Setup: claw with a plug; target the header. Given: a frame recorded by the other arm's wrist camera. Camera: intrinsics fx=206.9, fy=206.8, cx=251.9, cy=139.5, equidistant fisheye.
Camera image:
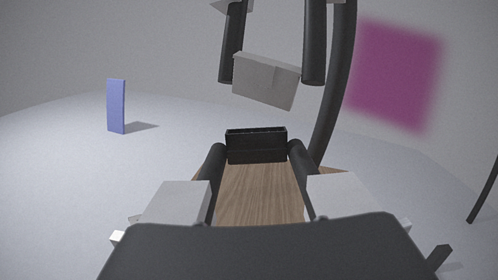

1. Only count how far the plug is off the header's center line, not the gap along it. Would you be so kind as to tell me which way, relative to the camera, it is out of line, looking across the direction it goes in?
Toward the camera
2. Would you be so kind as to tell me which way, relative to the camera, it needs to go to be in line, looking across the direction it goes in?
Away from the camera
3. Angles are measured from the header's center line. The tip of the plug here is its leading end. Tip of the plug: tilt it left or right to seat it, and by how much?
Right by 10°
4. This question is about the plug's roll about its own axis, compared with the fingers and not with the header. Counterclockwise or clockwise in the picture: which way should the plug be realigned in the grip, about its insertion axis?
clockwise
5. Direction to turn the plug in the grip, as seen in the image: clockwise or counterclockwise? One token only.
clockwise
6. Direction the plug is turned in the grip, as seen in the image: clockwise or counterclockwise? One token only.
counterclockwise
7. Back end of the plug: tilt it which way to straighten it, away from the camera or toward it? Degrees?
Away from the camera, 24°
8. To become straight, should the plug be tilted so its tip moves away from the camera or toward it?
It should be tilted so its tip moves toward the camera.
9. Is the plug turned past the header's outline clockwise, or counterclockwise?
clockwise
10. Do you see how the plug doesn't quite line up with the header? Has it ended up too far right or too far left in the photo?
It's ended up too far right.
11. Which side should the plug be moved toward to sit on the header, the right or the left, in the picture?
left
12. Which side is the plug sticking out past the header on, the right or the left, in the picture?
right
